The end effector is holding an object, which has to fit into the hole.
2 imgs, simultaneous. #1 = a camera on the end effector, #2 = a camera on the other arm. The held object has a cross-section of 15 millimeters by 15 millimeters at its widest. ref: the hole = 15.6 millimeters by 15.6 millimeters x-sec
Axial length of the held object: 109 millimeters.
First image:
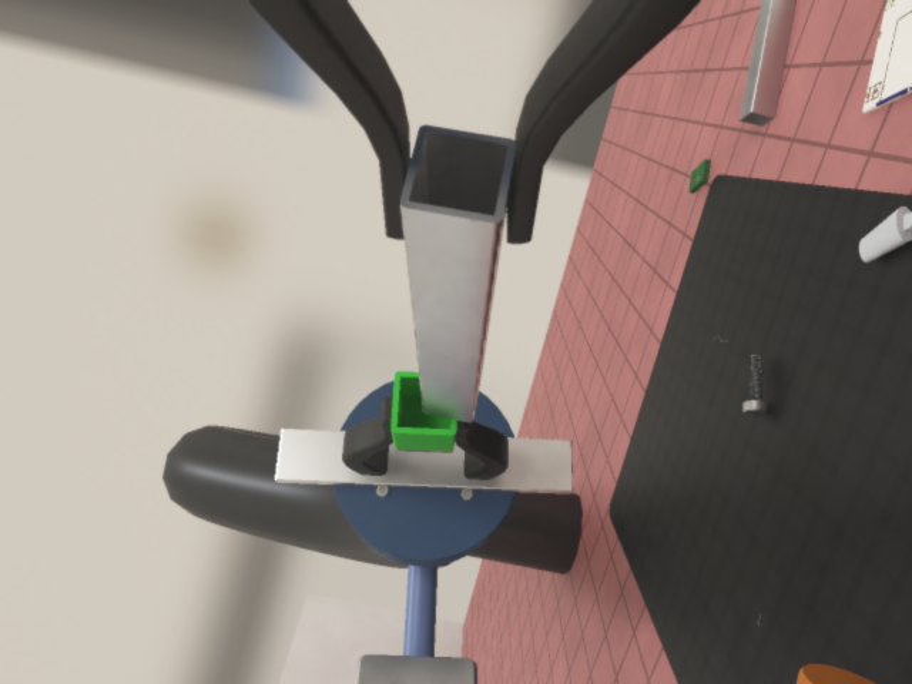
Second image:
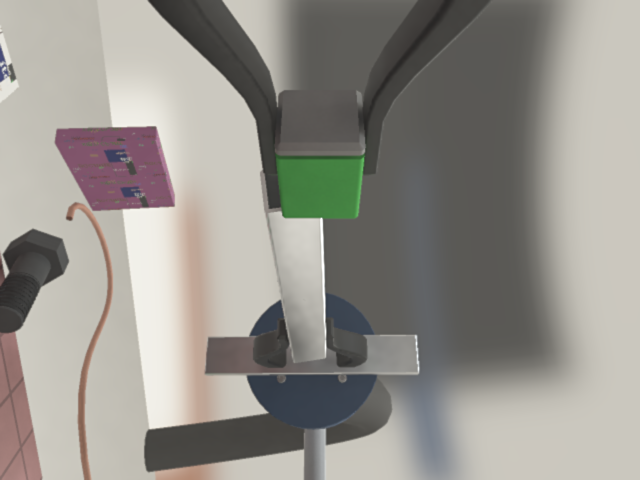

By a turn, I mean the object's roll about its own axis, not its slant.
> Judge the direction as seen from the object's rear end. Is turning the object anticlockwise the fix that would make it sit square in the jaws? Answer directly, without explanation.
yes
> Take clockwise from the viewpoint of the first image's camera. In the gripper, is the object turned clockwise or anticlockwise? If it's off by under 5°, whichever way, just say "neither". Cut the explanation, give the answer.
clockwise
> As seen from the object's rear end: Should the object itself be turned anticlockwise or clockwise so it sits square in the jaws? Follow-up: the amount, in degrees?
anticlockwise, 9°
